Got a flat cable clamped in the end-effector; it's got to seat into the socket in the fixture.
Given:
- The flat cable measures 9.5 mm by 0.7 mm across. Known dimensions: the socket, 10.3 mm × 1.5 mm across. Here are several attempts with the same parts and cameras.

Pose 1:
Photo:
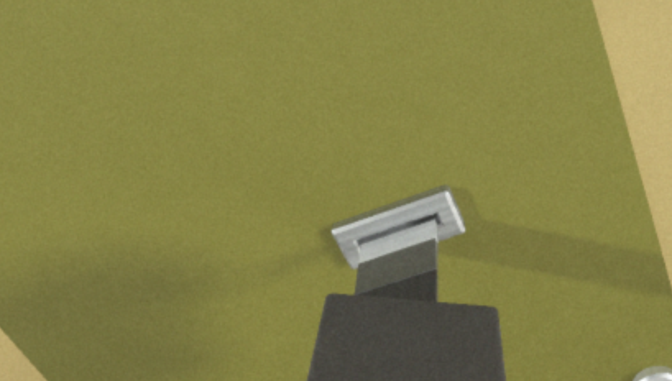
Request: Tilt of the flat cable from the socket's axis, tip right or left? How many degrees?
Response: 0 degrees

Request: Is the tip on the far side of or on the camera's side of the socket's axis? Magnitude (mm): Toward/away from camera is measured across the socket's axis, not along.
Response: 0 mm

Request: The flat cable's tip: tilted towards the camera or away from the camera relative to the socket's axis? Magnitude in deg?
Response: 0 degrees
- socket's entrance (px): [398, 233]
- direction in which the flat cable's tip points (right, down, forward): [0.01, -0.57, 0.82]

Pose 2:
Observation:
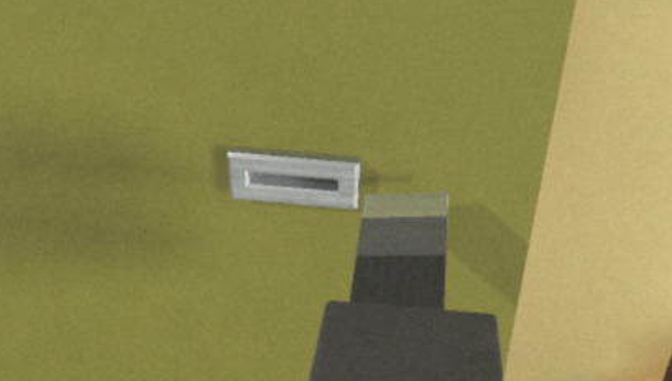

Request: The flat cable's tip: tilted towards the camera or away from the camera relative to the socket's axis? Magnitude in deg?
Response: towards, 10 degrees
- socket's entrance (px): [293, 183]
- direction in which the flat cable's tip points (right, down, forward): [0.05, -0.71, 0.70]
